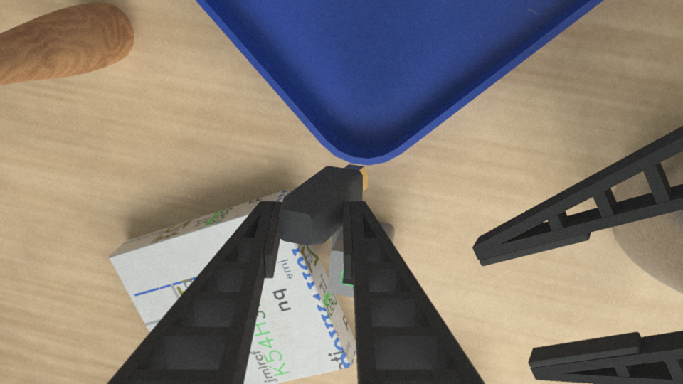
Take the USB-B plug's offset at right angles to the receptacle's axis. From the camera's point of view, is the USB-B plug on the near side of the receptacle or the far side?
The near side.

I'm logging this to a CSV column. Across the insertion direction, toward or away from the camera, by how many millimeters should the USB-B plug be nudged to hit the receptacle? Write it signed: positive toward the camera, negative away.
-37

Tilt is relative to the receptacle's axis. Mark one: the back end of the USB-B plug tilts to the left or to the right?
left

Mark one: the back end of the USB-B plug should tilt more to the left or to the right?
right

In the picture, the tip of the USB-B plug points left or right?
right
